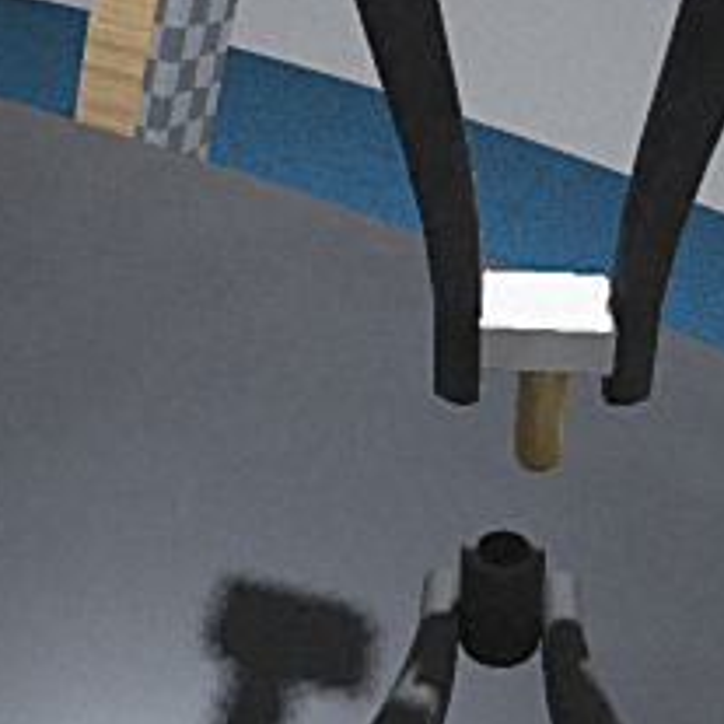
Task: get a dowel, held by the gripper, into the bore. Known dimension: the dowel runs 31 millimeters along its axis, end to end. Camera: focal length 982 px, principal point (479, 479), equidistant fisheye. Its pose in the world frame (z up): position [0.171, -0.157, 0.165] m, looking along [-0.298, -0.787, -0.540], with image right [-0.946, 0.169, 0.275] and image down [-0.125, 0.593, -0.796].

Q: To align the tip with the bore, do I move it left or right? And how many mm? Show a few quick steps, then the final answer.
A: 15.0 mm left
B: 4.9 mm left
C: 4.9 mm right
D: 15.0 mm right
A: Tip at (536, 468), bore at (503, 547)
Gap along the axis ≈ 13.8 mm
Pushed straight in, it lands at (532, 531)
Its miss has a component of 28.1 px right
Scale that way ≈ 5.76 px/mm
Offset = 28.1 / 5.76 = 4.9 mm
=> B

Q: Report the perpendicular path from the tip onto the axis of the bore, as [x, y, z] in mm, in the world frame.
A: [5.6, 3.5, -1.6]

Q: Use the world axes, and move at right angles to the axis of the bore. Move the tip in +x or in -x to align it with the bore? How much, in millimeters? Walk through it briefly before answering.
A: Move right ≈ -4.9 mm, along [-0.94, 0.23, 0.26]
Move away from the camera ≈ -4.8 mm, along [-0.22, -0.97, 0.06]
x: -4.9 × -0.94 + -4.8 × -0.22 = 5.7 mm
=> +x, 5.7 mm

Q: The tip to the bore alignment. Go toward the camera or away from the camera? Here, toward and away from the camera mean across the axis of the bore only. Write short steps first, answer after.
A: Tip at (536, 468), bore at (503, 547)
Gap along the axis ≈ 13.8 mm
Pushed straight in, it lands at (532, 531)
Its miss has a component of 17.9 px away from the camera
Scale that way ≈ 3.72 px/mm
Offset = 17.9 / 3.72 = 4.8 mm
=> toward

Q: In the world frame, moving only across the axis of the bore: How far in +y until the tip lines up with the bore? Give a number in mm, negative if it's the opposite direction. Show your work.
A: Move right ≈ -4.9 mm, along [-0.94, 0.23, 0.26]
Move away from the camera ≈ -4.8 mm, along [-0.22, -0.97, 0.06]
y: -4.9 × 0.23 + -4.8 × -0.97 = 3.5 mm
=> 3.5
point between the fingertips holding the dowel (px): (541, 394)
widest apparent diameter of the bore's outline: 54 px
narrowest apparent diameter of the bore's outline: 35 px
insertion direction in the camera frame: [-0.01, 0.80, 0.60]
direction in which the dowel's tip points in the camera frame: [-0.02, 0.82, 0.58]
